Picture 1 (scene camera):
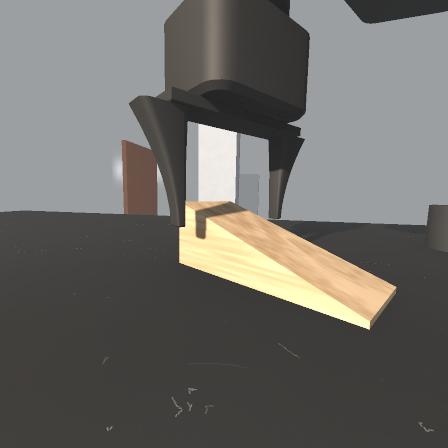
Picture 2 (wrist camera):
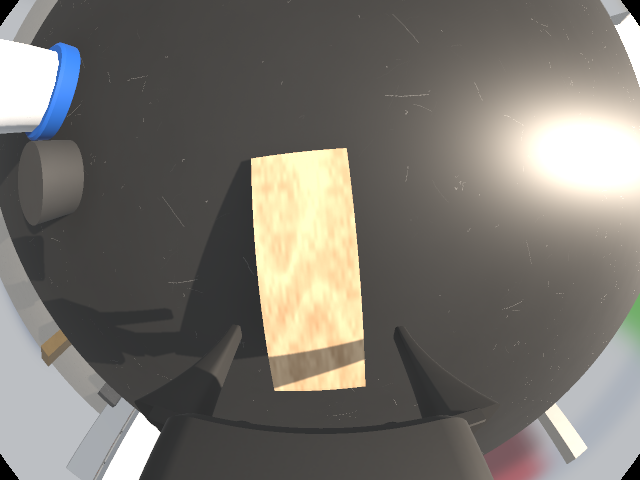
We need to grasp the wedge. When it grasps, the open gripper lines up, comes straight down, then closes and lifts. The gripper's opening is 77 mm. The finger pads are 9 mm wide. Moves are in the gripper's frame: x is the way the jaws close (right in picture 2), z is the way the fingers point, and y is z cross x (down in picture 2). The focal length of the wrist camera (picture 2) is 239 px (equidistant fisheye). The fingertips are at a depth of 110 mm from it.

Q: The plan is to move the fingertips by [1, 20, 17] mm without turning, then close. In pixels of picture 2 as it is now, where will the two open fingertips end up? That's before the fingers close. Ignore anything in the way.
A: [255, 340] and [382, 341]

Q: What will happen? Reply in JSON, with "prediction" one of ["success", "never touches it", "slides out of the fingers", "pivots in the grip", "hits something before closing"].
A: {"prediction": "success"}

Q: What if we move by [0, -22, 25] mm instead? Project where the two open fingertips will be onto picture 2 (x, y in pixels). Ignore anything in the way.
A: [248, 270] and [387, 272]

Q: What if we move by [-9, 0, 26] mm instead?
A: [238, 303] and [368, 306]

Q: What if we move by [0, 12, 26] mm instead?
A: [255, 321] and [380, 322]

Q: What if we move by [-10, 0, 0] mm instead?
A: [223, 329] and [375, 333]

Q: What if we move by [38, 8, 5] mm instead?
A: [315, 340] and [448, 331]

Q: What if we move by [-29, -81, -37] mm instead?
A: [104, 171] and [359, 149]
